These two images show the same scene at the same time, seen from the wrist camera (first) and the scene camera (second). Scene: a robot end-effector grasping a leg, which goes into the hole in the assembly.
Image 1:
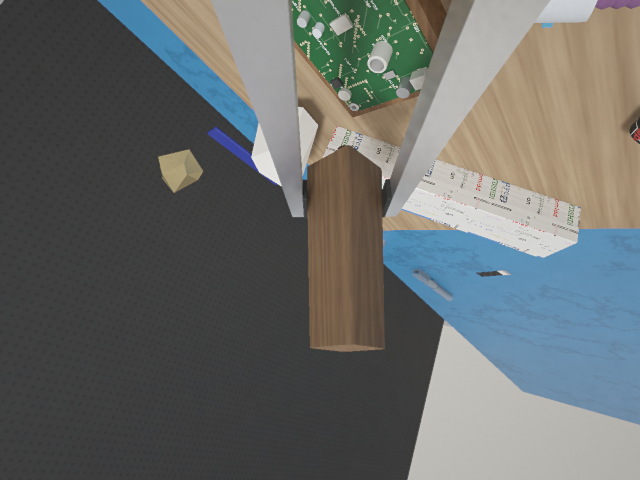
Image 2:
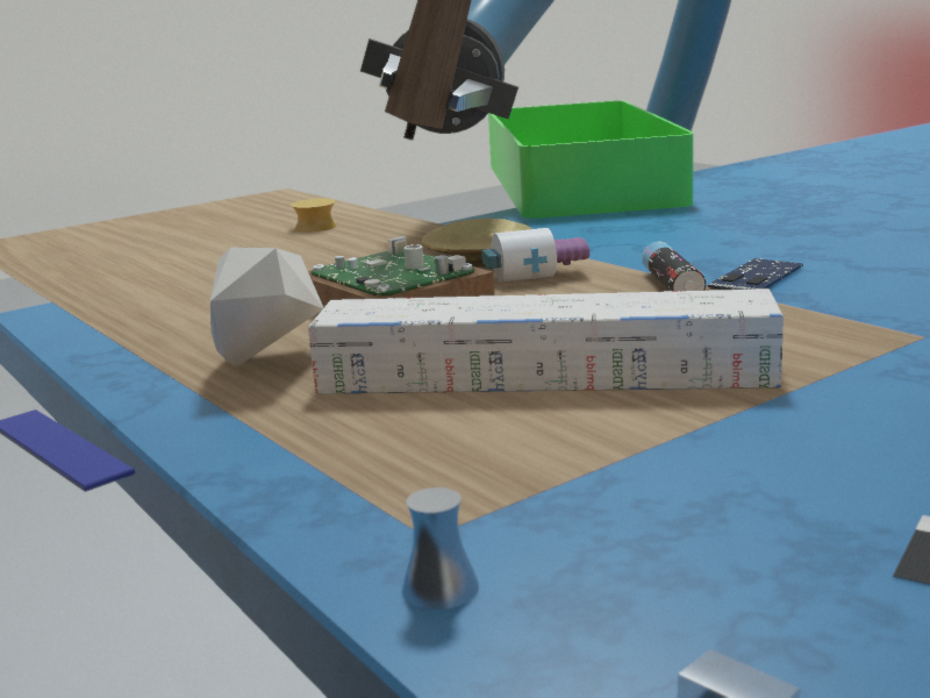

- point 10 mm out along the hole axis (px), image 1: x=371, y=79
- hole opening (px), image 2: x=413, y=246
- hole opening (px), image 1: x=376, y=65
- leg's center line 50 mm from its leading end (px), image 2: x=433, y=44
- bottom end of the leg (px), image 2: x=408, y=138

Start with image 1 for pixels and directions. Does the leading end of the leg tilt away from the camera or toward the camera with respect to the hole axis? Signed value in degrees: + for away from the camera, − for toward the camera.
5
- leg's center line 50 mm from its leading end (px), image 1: x=345, y=257
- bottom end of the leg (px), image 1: x=344, y=149
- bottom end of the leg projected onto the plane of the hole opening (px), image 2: x=416, y=244

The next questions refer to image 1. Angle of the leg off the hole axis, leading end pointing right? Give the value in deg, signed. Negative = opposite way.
-19

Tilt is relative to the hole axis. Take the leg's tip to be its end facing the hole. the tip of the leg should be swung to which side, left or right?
right
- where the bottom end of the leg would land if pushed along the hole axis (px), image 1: x=380, y=56
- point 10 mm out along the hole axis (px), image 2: x=411, y=228

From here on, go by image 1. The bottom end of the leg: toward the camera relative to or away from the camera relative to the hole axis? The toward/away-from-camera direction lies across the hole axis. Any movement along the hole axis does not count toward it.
toward
